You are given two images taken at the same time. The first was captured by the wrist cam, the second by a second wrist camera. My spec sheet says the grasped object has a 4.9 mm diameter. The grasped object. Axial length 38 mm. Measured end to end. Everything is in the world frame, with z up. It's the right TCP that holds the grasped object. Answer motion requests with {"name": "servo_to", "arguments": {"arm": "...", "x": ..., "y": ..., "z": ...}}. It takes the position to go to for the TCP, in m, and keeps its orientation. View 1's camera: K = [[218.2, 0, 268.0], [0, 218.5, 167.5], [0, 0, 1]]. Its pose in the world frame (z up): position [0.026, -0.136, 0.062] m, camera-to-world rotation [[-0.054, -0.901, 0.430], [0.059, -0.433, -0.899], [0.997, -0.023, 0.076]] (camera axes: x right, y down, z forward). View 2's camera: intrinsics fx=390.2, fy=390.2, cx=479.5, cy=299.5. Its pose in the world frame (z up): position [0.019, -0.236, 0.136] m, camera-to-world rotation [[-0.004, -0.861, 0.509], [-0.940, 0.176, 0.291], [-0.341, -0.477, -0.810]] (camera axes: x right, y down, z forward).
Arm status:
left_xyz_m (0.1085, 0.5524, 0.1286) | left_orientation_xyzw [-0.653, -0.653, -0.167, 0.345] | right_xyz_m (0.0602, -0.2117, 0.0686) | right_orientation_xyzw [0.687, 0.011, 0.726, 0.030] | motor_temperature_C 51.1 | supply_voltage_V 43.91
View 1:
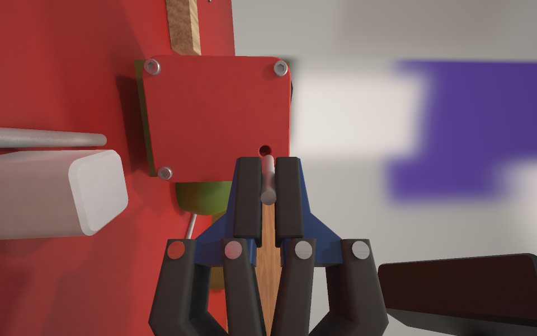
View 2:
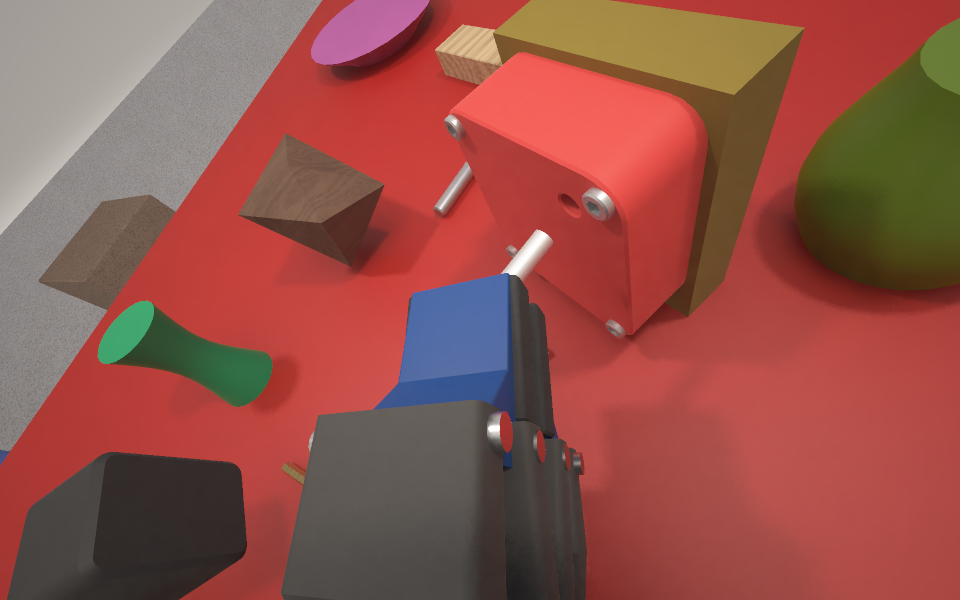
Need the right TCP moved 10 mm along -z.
{"name": "servo_to", "arguments": {"arm": "right", "x": 0.0602, "y": -0.2117, "z": 0.0586}}
